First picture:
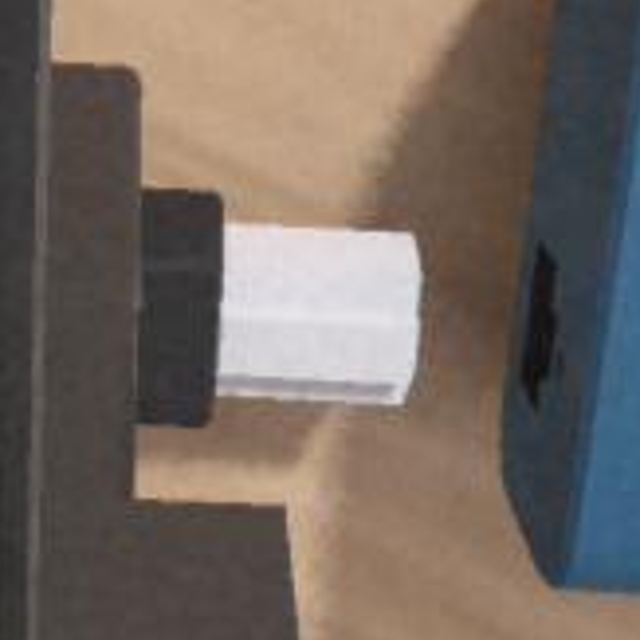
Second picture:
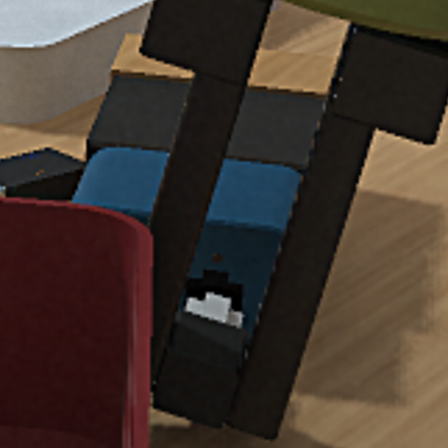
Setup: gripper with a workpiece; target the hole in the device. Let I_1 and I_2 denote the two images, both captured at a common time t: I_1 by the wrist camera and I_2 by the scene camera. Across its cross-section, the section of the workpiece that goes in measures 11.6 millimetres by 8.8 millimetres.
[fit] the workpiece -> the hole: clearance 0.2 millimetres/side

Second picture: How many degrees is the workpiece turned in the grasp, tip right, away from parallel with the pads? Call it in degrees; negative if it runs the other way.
-1
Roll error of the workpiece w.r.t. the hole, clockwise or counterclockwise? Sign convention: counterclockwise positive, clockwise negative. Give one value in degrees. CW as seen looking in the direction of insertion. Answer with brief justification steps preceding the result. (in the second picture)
Across its tip, its midline runs from (184, 311) to (238, 328)
Matched to the hole, that would run from (183, 316) to (239, 322)
So it's rolled about 11° clockwise
So: -11
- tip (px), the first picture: (409, 319)
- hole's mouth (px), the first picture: (537, 325)
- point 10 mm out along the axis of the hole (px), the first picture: (408, 318)
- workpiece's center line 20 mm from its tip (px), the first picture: (153, 305)
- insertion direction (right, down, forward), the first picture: [1.00, 0.06, 0.00]
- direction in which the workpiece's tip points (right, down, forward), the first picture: [1.00, 0.05, 0.00]
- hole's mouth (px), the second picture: (213, 296)
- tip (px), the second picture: (211, 319)
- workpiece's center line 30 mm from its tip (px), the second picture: (198, 374)
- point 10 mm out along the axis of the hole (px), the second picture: (209, 313)
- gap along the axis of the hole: 9.7 mm
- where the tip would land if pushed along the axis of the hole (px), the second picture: (215, 303)
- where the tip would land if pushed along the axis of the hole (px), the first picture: (533, 326)
